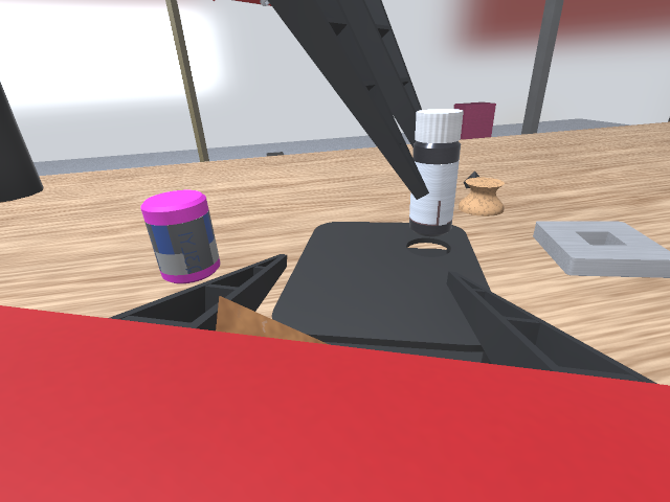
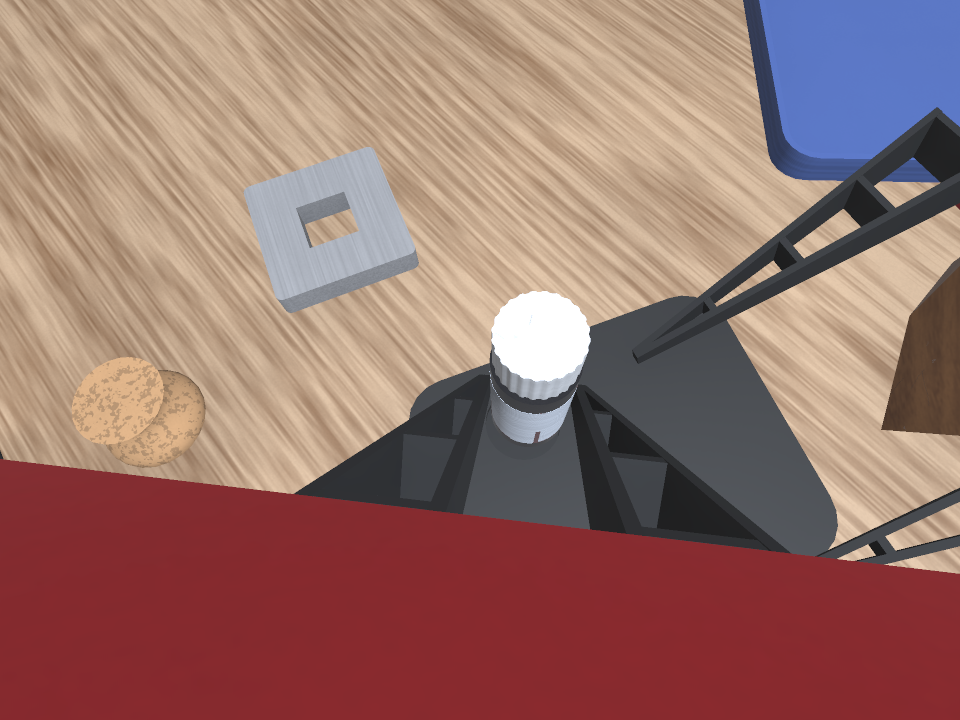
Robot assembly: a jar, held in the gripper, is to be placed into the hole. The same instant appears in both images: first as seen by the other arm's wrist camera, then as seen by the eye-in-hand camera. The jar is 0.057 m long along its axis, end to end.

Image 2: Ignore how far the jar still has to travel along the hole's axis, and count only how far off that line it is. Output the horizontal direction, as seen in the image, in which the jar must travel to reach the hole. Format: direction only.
left
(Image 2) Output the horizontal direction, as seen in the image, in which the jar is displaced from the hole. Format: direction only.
right
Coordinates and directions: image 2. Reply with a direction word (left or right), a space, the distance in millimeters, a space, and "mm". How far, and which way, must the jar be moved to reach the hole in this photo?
left 0.8 mm
